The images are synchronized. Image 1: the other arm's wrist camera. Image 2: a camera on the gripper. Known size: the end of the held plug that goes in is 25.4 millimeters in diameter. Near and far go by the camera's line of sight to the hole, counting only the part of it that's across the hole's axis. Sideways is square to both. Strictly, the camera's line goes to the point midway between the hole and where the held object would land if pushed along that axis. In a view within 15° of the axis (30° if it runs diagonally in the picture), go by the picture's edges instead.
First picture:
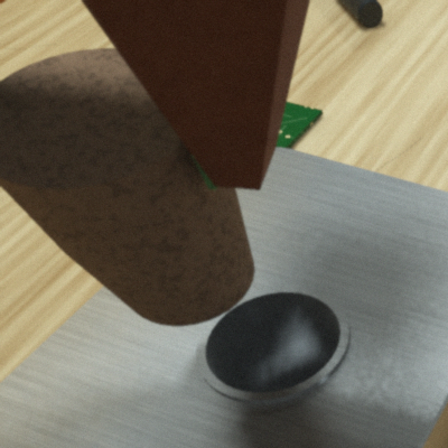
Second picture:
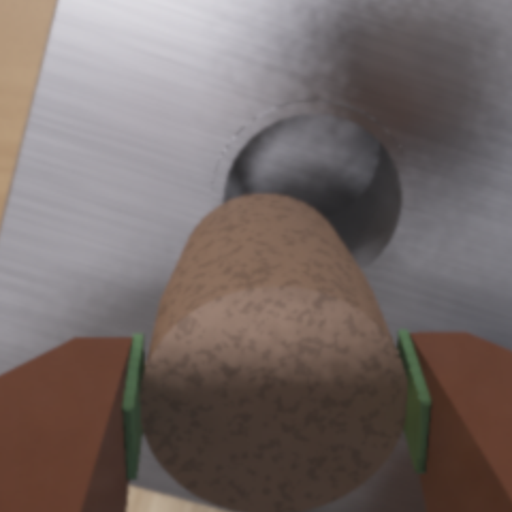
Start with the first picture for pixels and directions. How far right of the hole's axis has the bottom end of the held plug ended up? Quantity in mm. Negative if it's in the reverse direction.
-8

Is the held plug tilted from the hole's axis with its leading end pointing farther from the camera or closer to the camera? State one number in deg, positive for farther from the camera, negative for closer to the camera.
5.5

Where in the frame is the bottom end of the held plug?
(190, 276)

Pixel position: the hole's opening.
(273, 339)

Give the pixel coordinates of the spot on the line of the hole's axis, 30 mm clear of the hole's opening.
(214, 218)

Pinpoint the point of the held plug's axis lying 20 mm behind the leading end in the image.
(132, 184)

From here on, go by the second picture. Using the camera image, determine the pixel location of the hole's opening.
(312, 201)

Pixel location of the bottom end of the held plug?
(262, 269)

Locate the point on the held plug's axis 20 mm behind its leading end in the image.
(269, 348)

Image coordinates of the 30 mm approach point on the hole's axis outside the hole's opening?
(323, 276)

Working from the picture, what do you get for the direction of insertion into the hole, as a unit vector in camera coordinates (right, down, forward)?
[-0.01, -0.32, 0.95]

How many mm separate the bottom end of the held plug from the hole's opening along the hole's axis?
20 mm

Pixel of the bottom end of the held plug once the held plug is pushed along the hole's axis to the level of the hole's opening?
(263, 221)

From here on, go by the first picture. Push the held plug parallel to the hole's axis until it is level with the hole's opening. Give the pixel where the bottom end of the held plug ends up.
(233, 349)
